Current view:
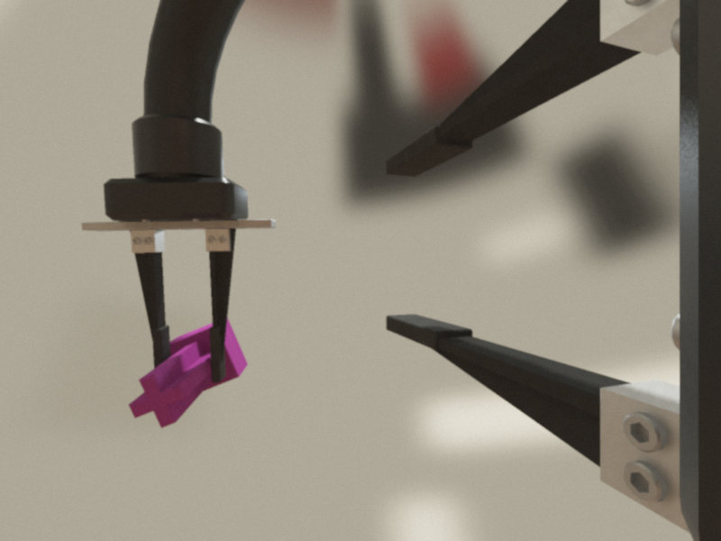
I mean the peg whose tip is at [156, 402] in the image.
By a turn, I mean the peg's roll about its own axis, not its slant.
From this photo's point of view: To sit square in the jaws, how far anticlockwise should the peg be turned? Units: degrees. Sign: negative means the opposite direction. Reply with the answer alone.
-20.4

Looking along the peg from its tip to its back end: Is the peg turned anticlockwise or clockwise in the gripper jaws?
anticlockwise

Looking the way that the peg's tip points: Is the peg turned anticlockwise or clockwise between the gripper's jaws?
clockwise
